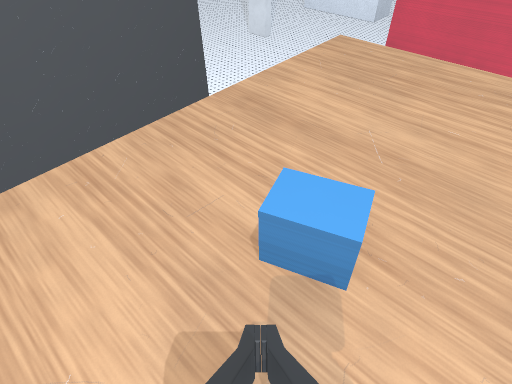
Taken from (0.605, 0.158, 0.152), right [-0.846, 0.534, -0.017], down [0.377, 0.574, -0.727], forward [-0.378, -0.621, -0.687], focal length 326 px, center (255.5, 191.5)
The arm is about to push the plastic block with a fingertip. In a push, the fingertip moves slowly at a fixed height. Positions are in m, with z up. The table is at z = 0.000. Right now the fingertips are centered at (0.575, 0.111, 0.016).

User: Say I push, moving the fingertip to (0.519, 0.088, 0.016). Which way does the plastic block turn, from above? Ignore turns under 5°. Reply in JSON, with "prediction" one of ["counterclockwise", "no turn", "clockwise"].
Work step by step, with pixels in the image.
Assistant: The push goes from (260, 338) to (328, 242).
In the image, it goes mostly up.
The center of mass is at (314, 227). Projected to the push's height, it's at (313, 232).
The push's line passes right of the center of mass.
Pushing up, right of the center of mass, turns it counterclockwise.
Answer: {"prediction": "counterclockwise"}
